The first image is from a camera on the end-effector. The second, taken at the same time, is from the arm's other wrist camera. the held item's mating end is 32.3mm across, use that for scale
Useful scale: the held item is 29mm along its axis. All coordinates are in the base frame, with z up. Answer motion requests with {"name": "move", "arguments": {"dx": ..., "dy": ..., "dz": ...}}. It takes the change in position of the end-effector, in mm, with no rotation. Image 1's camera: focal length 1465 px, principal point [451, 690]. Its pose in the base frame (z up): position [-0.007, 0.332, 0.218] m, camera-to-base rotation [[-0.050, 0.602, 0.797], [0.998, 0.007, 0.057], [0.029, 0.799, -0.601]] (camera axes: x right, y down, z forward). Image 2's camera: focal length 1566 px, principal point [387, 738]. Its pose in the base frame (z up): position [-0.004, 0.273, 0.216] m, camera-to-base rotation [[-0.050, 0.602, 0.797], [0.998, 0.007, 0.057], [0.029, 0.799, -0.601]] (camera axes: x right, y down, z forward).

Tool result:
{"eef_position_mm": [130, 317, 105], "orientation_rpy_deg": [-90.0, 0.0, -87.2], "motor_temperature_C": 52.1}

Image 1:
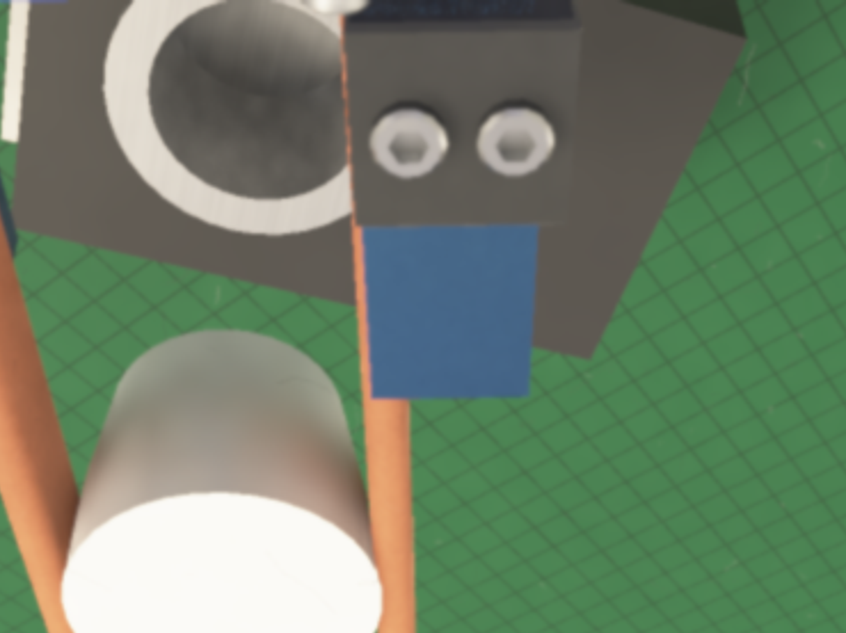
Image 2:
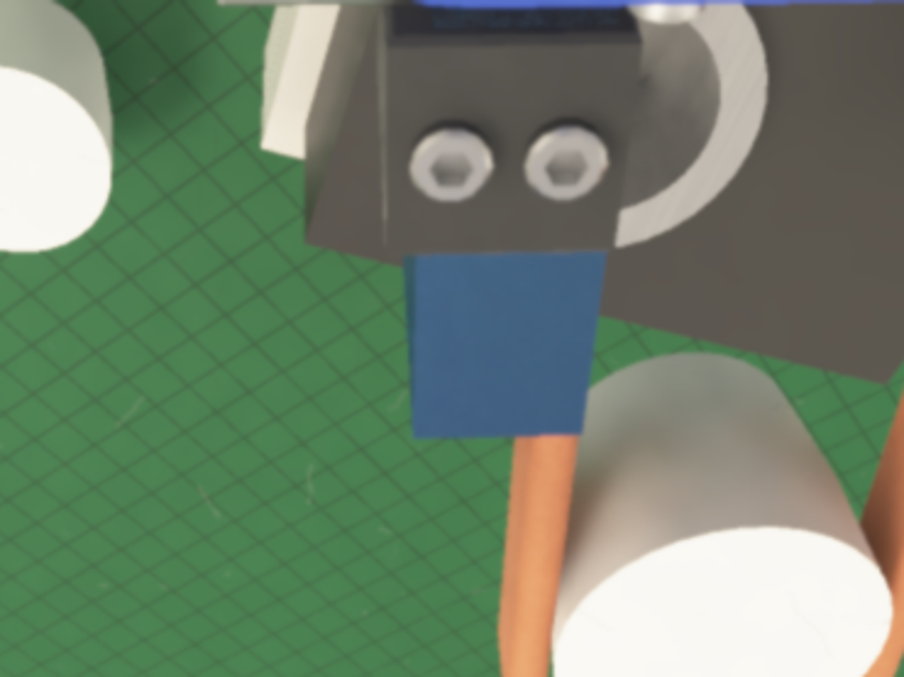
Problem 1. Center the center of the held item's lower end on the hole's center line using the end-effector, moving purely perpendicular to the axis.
{"name": "move", "arguments": {"dx": 0, "dy": 0, "dz": 0}}
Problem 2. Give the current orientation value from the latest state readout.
[-90.0, 0.0, -87.2]
